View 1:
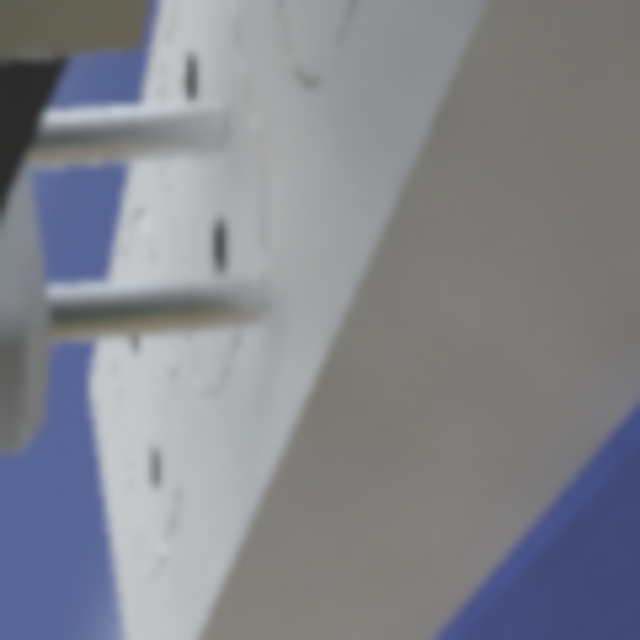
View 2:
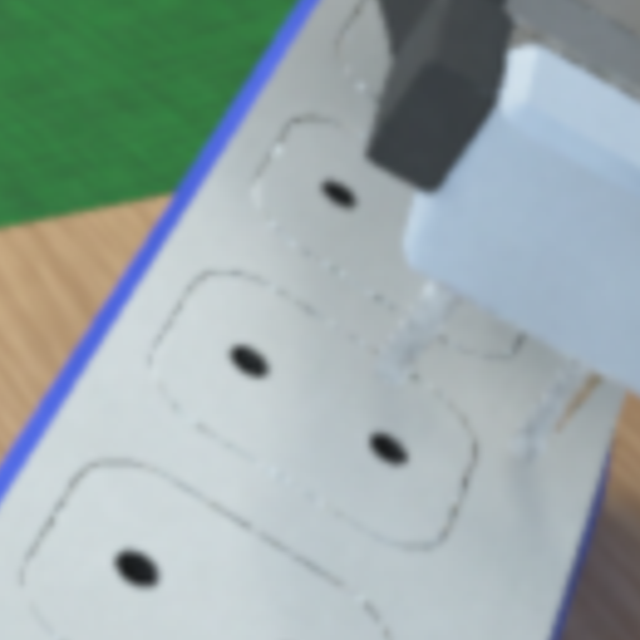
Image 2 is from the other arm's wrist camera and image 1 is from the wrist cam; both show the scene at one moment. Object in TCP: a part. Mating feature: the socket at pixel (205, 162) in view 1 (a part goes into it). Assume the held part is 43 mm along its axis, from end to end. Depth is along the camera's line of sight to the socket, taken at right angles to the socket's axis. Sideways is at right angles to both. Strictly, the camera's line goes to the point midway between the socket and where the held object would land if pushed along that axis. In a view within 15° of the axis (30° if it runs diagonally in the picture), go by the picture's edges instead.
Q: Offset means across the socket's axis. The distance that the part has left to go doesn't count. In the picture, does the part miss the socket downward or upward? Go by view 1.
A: It misses downward in the picture.
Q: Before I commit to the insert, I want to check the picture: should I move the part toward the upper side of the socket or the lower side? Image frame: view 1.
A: Move it toward the upper side in the picture.
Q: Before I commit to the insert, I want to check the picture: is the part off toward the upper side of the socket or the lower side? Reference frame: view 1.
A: It's off toward the lower side in the picture.
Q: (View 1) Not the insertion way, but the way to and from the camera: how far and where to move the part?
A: 19 mm farther from the camera
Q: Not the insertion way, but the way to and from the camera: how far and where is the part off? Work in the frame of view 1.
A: 19 mm too close to the camera
